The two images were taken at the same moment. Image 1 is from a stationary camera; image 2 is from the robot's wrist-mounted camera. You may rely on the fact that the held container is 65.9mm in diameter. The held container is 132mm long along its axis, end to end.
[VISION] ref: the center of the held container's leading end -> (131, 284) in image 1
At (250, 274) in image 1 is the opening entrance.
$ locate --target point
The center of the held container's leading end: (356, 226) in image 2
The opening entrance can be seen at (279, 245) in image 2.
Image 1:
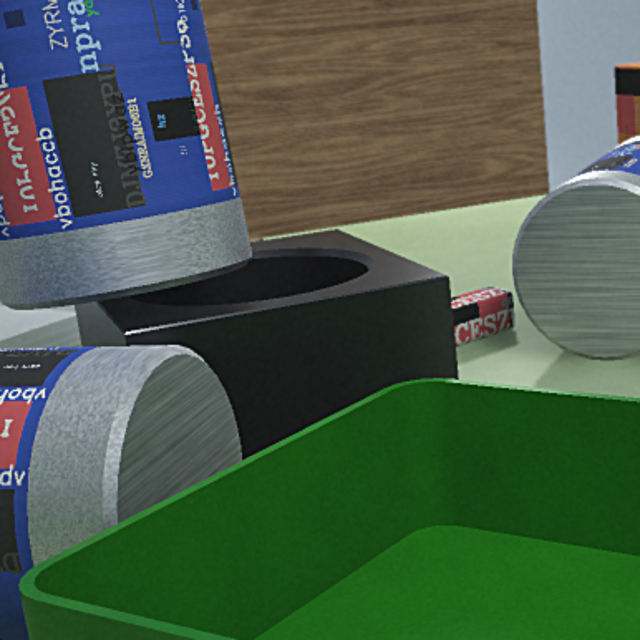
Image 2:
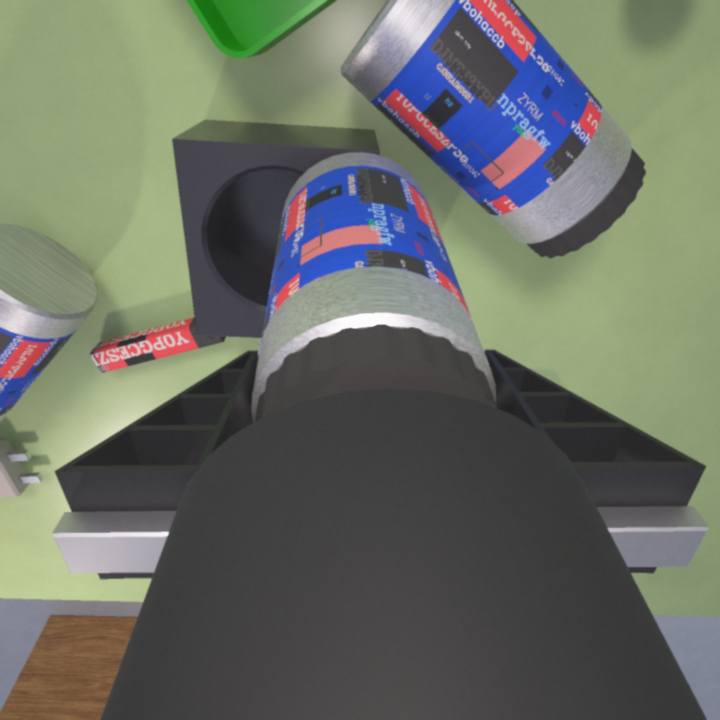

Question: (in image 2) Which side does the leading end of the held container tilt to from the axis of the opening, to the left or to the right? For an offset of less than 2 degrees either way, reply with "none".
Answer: left

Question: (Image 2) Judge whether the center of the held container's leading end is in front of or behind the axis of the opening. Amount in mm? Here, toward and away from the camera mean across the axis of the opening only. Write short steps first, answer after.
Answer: Image 2: leading end at (356, 226), opening at (279, 245)
Image 1: leading end at (131, 284), opening at (250, 274)
Let g be the gap along the axis, d the offset away from image 2's camera, and s the offset to the right in image 2
s ≈ 33.2 mm
In image 2 it looks -20.0 mm out along the axis: 0.36 g + 0.92 d - 0.17 s = -20.0
In image 1 it looks 1.0 mm out along the axis: 0.98 g + 0.2 d - 0.02 s = 1.0
Solving: g = 5.3 mm, d = -17.7 mm
=> in front, 17.7 mm

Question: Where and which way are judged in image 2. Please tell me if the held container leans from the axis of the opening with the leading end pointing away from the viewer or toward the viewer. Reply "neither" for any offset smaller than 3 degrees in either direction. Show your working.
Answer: If it were straight, the held container would be seen about 18° from end-on
It's seen about 25° from end-on
Its tail end leans 25 - 18 = 7° away from the viewer, so its leading end points toward the viewer
=> toward
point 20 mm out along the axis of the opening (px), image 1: (240, 205)
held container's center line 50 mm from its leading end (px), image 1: (87, 95)
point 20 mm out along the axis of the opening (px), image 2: (273, 261)
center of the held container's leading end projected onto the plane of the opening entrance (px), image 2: (356, 222)
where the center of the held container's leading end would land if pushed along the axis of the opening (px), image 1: (134, 303)
